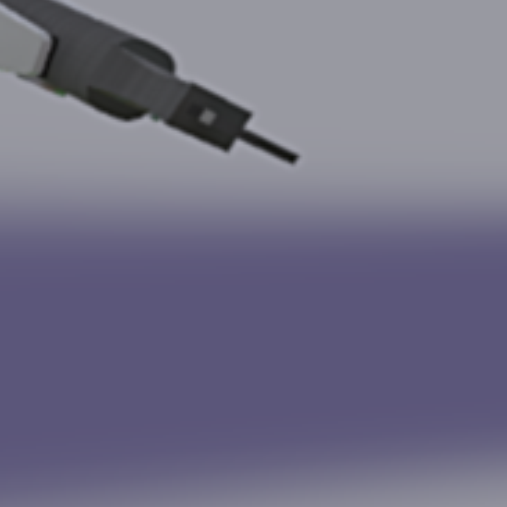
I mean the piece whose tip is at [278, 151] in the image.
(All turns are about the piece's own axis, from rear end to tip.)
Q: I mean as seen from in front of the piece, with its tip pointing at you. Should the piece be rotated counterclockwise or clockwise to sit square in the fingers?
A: Counterclockwise
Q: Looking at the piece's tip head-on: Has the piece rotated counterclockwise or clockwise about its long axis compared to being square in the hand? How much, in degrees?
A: Clockwise, 16°
